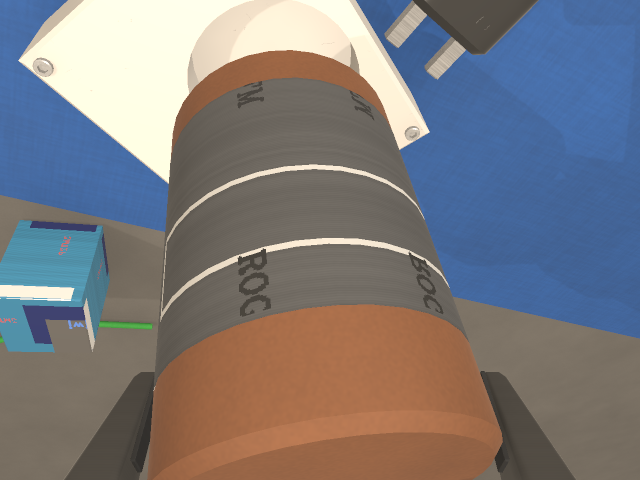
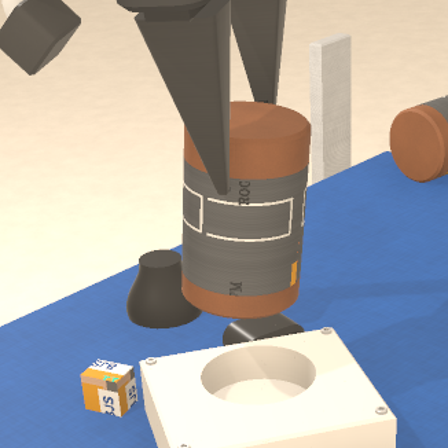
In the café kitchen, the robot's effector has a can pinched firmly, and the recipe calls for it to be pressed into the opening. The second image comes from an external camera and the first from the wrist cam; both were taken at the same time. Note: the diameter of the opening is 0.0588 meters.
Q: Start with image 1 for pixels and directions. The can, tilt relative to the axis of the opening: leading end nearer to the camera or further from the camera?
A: nearer
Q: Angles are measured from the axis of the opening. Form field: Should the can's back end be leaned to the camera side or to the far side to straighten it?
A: The back end should be leaned 5° to the camera side.
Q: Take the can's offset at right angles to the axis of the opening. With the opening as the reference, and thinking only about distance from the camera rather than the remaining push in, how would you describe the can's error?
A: Closer to the camera than the target
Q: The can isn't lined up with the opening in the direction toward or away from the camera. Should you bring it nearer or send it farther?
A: Farther
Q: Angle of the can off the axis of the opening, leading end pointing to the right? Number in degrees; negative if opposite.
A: -2
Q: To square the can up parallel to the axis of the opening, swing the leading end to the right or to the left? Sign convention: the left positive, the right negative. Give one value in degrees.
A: -2
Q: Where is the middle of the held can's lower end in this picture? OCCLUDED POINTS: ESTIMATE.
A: (282, 144)
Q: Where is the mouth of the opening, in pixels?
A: (275, 87)
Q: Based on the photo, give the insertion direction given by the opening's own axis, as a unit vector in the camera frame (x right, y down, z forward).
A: [-0.11, -0.71, 0.70]
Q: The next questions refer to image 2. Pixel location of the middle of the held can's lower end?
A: (240, 293)
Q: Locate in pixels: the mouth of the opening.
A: (258, 373)
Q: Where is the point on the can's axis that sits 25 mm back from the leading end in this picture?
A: (242, 246)
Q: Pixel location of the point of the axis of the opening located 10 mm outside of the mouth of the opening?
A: (257, 356)
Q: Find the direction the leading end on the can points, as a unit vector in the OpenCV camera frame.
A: [-0.04, 0.85, 0.53]
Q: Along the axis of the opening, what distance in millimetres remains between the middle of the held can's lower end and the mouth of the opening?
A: 44.5 mm
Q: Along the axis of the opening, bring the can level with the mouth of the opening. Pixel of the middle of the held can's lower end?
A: (245, 371)
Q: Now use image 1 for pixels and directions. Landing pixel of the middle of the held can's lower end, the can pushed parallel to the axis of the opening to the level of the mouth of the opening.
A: (275, 67)
